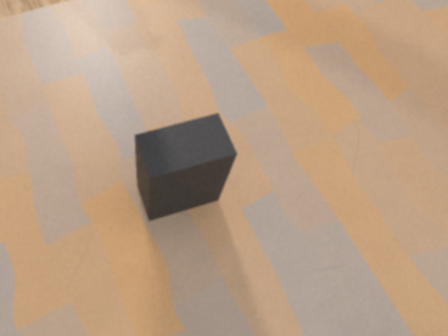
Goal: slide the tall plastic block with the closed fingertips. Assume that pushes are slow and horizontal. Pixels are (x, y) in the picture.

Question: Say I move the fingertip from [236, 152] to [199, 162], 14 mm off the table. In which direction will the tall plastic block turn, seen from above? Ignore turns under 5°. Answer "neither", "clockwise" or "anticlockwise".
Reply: anticlockwise
